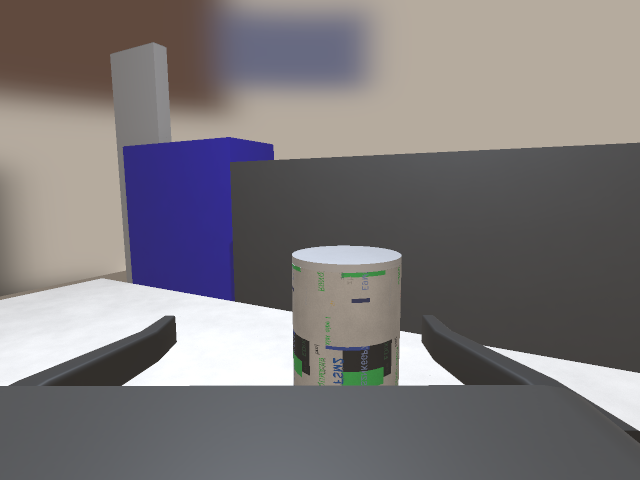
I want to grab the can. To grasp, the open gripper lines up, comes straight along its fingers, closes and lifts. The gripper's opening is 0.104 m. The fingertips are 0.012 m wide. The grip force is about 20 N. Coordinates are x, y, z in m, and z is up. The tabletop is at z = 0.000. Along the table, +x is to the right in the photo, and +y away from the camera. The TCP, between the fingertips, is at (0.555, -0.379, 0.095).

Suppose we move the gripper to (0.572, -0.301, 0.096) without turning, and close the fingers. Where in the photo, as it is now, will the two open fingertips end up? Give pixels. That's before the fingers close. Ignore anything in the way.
(250, 282) and (417, 282)

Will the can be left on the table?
Yes.
